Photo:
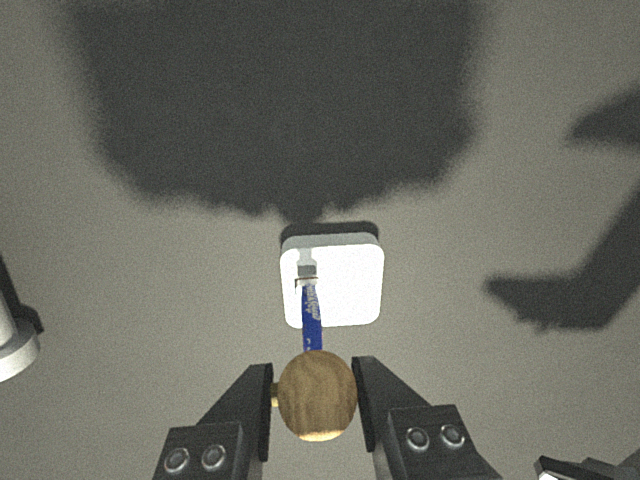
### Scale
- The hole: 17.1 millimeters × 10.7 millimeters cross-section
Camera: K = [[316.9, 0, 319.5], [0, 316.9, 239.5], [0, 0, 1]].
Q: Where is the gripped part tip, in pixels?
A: (308, 285)
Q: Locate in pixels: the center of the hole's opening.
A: (305, 280)
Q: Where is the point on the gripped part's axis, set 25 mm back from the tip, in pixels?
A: (311, 322)
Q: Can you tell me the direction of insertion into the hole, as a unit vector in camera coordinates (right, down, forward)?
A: [-0.07, -0.48, 0.87]
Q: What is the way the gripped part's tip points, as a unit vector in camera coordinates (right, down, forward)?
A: [-0.08, -0.46, 0.89]
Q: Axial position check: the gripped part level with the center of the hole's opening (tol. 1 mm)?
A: Yes
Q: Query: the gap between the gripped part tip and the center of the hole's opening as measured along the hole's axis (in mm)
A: 0.4
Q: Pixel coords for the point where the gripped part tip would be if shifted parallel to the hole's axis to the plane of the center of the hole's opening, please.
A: (308, 285)
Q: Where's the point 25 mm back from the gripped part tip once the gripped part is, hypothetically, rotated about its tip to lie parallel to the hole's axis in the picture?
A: (310, 323)
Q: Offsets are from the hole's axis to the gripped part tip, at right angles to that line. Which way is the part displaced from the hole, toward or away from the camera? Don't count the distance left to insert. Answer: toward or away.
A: away
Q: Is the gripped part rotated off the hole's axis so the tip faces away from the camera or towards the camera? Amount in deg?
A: 1 degree away
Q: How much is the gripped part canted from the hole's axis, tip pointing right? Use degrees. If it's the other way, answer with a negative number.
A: -1
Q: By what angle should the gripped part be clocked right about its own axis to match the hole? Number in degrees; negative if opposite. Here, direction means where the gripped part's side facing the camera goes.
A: 0
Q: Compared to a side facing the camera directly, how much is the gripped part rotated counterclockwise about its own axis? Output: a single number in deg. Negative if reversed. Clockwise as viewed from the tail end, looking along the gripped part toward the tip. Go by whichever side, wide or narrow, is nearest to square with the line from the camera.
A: -1
